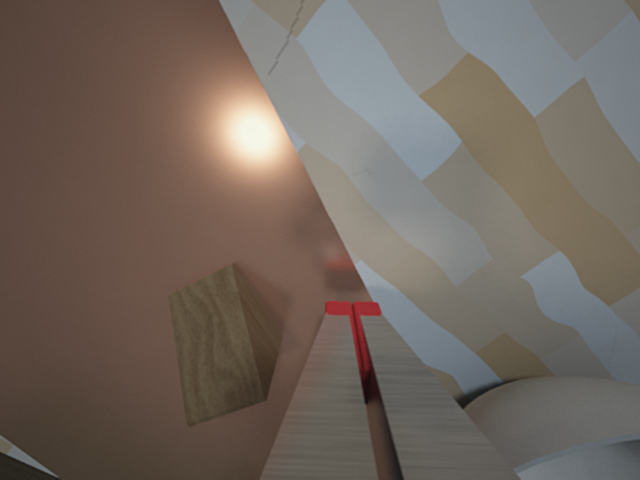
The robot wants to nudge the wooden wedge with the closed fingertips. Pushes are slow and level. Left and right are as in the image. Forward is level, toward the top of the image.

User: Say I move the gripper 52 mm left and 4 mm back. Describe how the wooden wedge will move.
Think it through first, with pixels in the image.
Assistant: The push goes from (351, 315) to (226, 320).
In the image, it goes mostly left.
The center of mass is at (226, 341). Projected to the push's height, it's at (223, 346).
The push's line passes above the center of mass.
Pushing left, above the center of mass, turns it counterclockwise.
Answer: It slides, and turns counterclockwise by about 35° (seen from above).
